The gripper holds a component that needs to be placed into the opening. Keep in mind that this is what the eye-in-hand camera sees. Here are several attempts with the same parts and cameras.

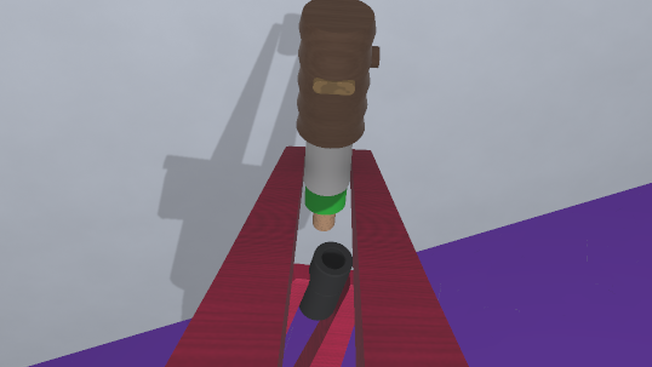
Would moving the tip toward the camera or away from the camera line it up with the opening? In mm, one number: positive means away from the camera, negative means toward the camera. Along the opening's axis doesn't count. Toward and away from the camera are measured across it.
-2
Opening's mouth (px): (333, 258)
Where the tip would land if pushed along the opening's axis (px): (315, 245)

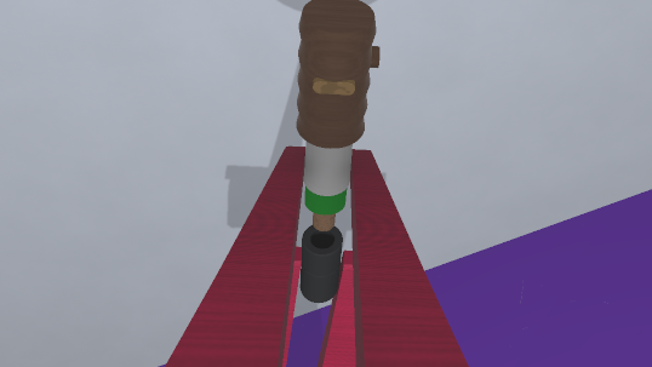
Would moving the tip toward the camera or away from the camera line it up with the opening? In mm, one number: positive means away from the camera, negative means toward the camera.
0
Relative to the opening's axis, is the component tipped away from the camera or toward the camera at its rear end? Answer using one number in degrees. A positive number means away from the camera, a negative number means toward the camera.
0.0
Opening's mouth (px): (322, 238)
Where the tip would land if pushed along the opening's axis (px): (322, 238)

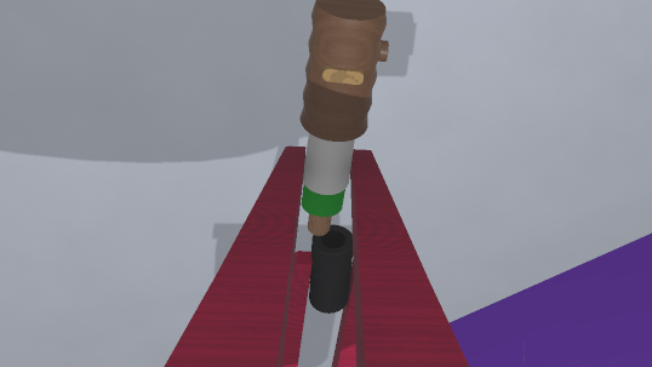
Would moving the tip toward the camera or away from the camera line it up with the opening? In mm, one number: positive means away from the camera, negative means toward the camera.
0
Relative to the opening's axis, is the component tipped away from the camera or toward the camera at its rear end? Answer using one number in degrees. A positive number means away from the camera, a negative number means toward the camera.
-2.6
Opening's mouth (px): (333, 238)
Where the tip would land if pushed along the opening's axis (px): (318, 236)
